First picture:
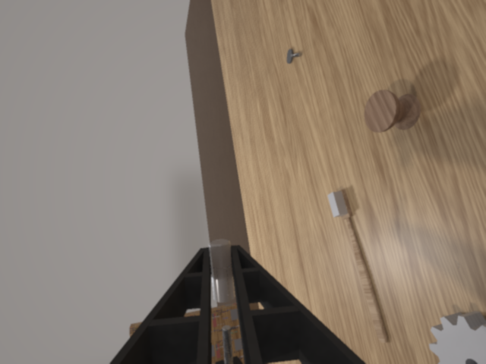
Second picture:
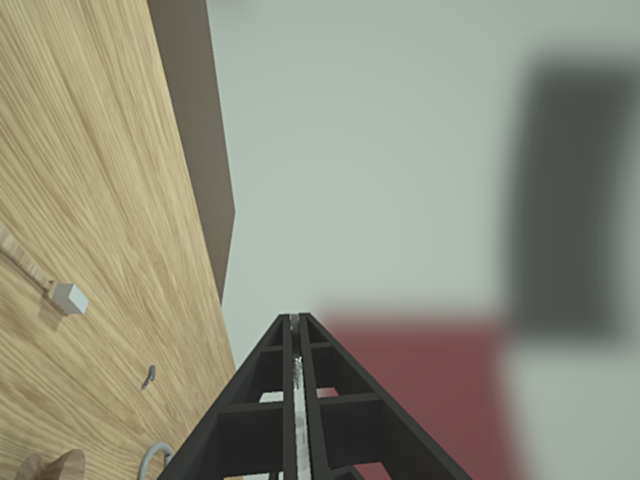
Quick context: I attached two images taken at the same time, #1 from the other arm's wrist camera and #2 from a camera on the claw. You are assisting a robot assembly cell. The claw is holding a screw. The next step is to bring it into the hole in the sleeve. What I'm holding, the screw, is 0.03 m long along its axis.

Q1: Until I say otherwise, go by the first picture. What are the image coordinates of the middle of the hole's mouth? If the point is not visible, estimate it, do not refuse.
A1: [224, 297]

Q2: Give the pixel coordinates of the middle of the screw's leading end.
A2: [226, 327]

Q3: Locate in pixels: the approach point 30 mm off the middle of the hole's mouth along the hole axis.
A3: [230, 362]

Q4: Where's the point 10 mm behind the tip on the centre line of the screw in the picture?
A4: [227, 348]

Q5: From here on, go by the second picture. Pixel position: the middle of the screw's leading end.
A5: [295, 386]

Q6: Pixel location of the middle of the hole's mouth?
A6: [298, 421]

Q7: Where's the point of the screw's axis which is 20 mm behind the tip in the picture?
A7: [295, 345]

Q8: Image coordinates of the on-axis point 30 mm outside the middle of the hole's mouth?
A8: [296, 365]

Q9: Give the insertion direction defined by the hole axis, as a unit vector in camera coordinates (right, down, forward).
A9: [-0.01, 0.87, 0.49]

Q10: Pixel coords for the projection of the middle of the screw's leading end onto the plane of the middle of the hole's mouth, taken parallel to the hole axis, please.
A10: [296, 414]

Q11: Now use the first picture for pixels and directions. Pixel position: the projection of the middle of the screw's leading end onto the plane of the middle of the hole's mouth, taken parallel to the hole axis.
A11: [223, 294]

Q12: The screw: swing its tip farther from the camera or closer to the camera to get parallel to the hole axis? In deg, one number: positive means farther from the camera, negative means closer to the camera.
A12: 0

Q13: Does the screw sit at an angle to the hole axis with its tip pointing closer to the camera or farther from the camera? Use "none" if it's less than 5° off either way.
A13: none

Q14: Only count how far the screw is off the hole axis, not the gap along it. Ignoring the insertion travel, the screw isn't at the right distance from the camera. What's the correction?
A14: Bring it closer to the camera.

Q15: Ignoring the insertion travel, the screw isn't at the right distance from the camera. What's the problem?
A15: It's too far from the camera.
